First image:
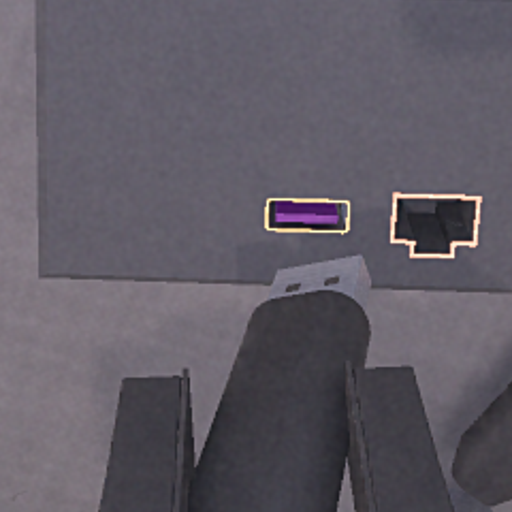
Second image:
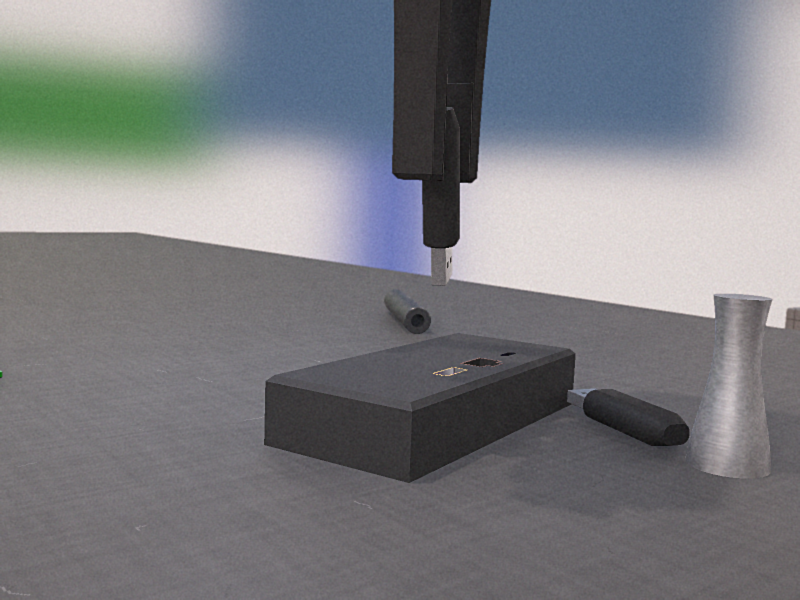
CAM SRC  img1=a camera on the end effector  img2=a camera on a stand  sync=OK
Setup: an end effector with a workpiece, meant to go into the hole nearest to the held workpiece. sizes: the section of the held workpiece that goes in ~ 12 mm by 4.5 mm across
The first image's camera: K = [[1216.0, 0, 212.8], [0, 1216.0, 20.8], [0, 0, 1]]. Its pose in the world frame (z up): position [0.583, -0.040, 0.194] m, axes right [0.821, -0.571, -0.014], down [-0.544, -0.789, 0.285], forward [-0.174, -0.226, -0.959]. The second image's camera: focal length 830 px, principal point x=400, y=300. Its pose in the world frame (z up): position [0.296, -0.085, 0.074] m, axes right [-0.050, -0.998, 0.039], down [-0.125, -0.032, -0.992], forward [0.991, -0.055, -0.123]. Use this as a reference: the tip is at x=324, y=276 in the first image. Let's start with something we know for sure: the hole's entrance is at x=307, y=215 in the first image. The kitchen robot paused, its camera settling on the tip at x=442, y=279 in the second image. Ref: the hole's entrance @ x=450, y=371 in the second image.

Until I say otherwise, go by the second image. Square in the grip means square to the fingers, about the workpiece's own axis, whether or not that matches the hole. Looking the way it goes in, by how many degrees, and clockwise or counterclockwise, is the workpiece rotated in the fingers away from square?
It's rotated 16° counterclockwise away from square.
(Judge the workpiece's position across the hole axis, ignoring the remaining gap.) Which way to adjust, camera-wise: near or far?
Near.
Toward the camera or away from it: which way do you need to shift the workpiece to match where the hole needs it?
Toward
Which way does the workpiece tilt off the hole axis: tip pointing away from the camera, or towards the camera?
away
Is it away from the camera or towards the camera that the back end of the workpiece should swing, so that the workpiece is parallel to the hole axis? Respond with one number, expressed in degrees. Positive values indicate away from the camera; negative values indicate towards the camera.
13
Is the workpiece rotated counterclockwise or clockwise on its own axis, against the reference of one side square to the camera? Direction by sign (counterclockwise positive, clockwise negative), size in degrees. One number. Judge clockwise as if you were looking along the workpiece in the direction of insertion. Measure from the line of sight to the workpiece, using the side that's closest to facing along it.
-11
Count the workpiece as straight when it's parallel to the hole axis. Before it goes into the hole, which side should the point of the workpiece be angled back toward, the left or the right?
It should be angled back toward the left.
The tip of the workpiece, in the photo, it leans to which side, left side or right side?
right
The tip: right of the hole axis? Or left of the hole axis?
left
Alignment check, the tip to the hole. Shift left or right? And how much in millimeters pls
right, 3.9 mm
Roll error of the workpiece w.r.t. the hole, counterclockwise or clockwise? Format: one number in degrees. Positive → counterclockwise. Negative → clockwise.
21
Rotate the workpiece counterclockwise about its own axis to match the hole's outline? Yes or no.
no
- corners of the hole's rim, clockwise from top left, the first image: x=268, y=200, x=348, y=202, x=346, y=230, x=267, y=228
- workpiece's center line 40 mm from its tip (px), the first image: x=267, y=481
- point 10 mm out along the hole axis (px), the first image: x=311, y=245
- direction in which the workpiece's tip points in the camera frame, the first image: [0.23, -0.33, 0.91]
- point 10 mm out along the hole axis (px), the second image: x=452, y=339
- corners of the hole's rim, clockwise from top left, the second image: x=433, y=373, x=453, y=367, x=467, y=369, x=447, y=376
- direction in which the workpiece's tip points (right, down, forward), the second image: [0.03, 0.94, 0.33]
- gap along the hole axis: 28.0 mm
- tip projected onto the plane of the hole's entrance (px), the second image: x=438, y=369
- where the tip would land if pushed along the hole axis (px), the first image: x=310, y=188
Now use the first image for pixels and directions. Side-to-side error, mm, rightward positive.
1.1 mm
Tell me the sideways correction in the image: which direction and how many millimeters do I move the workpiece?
Left, 1.1 mm
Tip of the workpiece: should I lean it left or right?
Left.
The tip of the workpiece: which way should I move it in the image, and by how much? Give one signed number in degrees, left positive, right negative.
13°
